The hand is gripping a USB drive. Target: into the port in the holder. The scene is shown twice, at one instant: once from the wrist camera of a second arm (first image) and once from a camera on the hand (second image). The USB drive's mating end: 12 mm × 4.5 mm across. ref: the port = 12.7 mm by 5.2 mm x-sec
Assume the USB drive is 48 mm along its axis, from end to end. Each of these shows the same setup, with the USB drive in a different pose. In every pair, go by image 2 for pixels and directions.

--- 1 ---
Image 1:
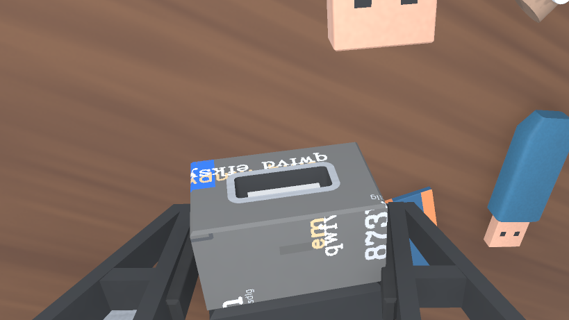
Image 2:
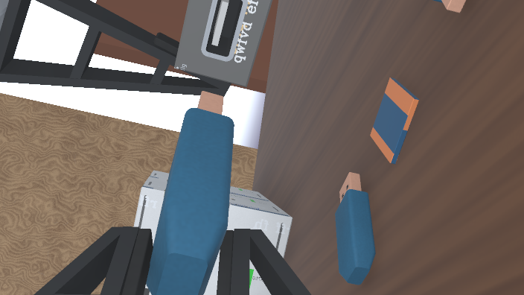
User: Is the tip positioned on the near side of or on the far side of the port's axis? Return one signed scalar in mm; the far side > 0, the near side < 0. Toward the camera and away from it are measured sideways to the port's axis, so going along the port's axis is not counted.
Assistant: 13.2
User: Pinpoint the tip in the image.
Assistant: (205, 119)
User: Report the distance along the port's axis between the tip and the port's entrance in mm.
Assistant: 17.8 mm

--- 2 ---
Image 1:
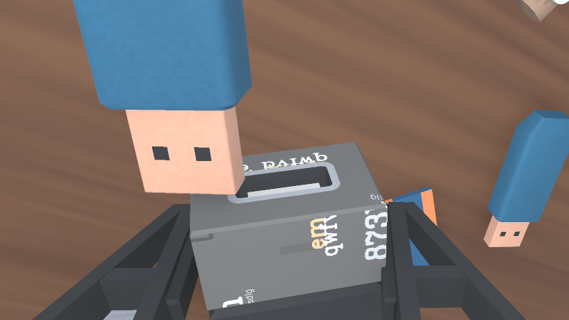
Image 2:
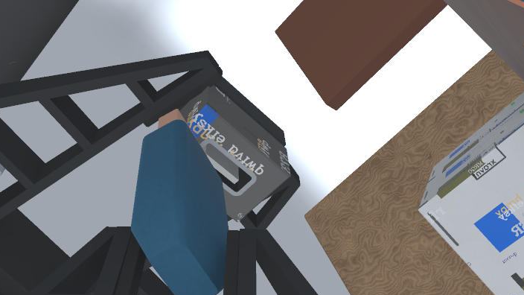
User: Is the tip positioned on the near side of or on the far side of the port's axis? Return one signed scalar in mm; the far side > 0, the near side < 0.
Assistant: -6.9
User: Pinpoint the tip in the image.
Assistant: (183, 137)
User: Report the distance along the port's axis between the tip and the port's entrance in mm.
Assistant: 0.9 mm

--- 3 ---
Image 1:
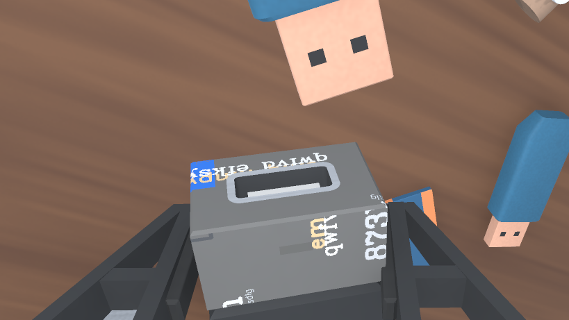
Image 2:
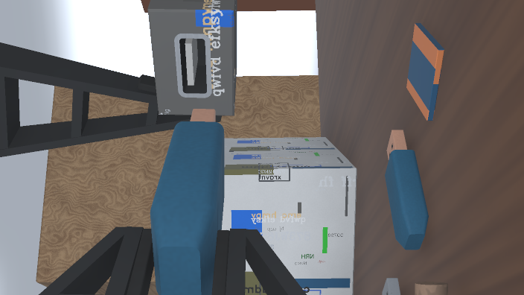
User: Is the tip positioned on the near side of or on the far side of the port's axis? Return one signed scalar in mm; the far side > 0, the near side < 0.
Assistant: 8.8
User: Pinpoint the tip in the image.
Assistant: (204, 136)
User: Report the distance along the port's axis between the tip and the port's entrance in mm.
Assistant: 11.5 mm

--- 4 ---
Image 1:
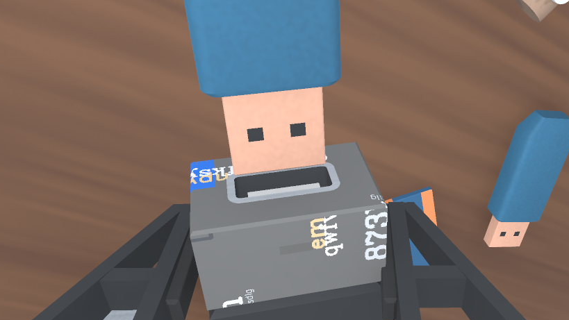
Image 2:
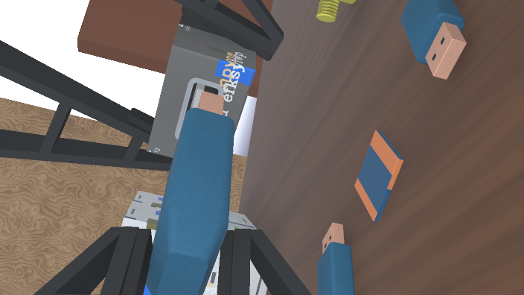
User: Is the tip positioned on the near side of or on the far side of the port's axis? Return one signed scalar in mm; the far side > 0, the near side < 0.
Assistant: 0.0
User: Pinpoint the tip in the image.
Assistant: (205, 119)
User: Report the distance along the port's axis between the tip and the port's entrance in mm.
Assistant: 2.2 mm

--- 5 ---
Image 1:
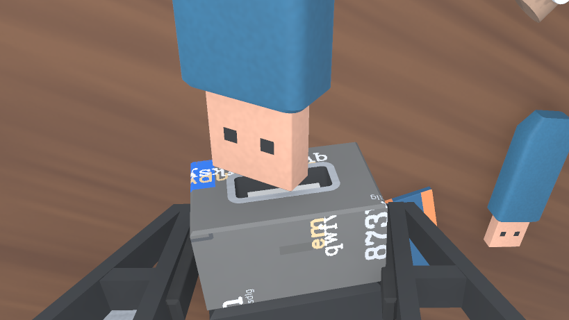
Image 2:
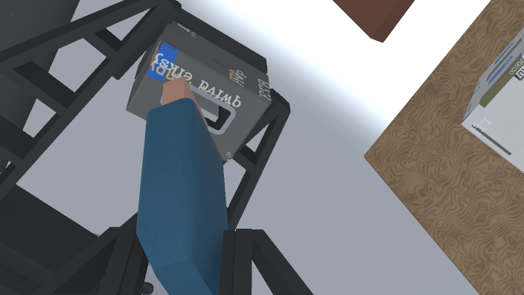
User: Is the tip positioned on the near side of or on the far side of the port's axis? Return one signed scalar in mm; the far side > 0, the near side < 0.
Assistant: -1.3
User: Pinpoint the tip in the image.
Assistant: (186, 104)
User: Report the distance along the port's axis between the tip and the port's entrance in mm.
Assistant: 1.9 mm

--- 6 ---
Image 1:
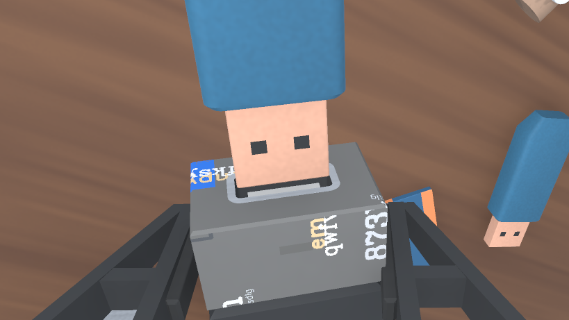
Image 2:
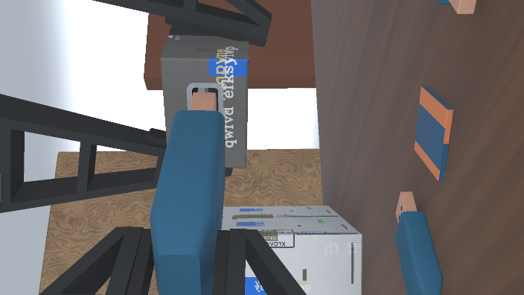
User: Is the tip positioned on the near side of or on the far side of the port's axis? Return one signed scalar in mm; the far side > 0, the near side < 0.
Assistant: 0.0
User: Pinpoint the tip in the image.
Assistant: (205, 119)
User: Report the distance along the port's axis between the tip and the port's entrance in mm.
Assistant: 1.2 mm
